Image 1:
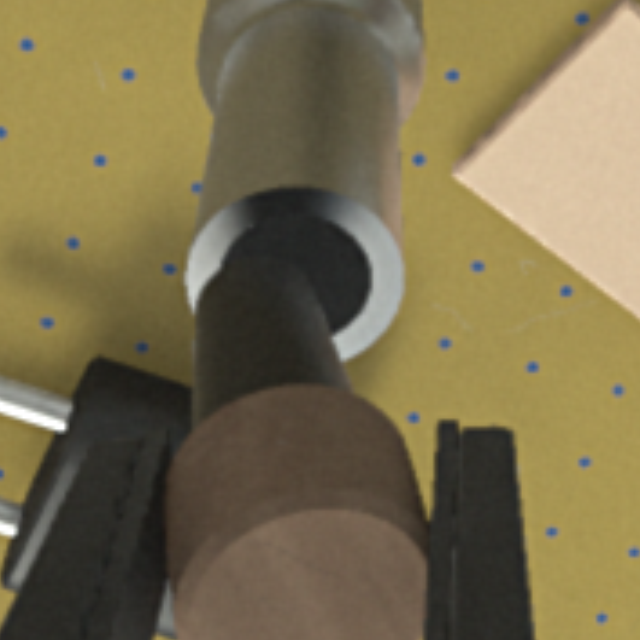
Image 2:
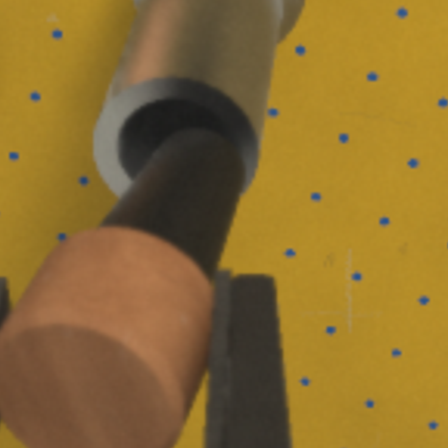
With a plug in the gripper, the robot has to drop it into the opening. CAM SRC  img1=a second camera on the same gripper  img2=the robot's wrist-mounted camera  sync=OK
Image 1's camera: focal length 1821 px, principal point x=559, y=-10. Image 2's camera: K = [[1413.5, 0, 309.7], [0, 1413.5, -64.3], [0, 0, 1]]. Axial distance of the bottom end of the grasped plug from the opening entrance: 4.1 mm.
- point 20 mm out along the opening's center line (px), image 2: x=150, y=250
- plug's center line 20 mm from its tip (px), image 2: x=147, y=271
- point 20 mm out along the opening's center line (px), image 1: x=286, y=410
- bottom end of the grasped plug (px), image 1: x=255, y=307
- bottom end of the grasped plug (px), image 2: x=200, y=168
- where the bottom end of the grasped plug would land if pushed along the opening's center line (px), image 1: x=258, y=283
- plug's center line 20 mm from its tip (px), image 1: x=280, y=440
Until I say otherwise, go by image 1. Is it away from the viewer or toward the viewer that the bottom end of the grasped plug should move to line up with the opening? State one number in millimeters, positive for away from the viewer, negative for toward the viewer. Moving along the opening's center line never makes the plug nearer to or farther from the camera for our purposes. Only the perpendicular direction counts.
-1
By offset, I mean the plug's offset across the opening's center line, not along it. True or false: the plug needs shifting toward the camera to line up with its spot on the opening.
True
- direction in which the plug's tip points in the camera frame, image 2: [0.21, -0.39, 0.90]
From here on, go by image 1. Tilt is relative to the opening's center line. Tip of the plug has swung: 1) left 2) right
1
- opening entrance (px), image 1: x=295, y=280
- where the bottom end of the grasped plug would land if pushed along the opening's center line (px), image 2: x=204, y=150
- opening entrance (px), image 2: x=175, y=150
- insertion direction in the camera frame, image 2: [0.05, -0.39, 0.92]
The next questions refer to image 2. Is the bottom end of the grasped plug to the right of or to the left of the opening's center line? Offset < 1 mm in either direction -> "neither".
right
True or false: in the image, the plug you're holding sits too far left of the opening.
False
